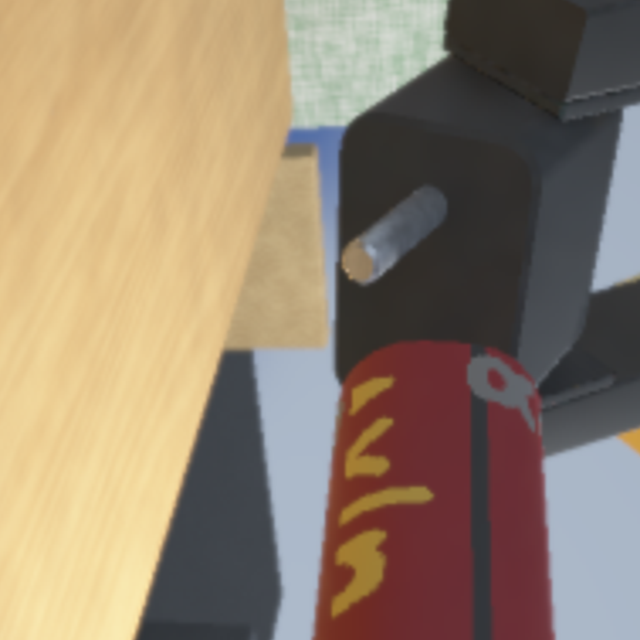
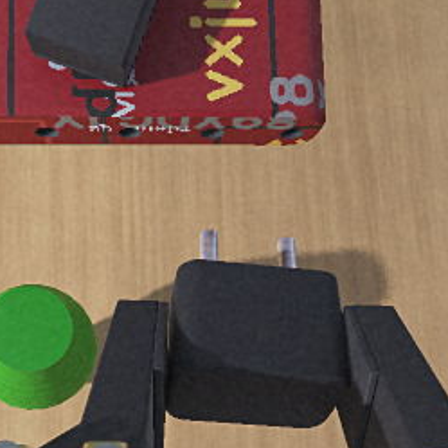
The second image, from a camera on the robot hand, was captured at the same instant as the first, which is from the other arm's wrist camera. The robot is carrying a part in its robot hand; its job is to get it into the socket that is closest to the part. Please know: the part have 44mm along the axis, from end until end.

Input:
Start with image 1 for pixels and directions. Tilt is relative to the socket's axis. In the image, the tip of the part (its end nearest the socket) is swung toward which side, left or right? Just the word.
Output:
left

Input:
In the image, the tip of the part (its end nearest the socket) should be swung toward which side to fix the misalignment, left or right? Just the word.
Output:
right

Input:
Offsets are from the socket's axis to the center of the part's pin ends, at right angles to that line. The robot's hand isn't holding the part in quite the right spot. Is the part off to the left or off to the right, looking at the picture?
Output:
It's off to the left.

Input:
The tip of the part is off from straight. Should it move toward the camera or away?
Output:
away

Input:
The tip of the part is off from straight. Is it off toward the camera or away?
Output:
toward

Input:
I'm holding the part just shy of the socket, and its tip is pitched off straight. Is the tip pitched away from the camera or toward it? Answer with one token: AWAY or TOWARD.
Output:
TOWARD
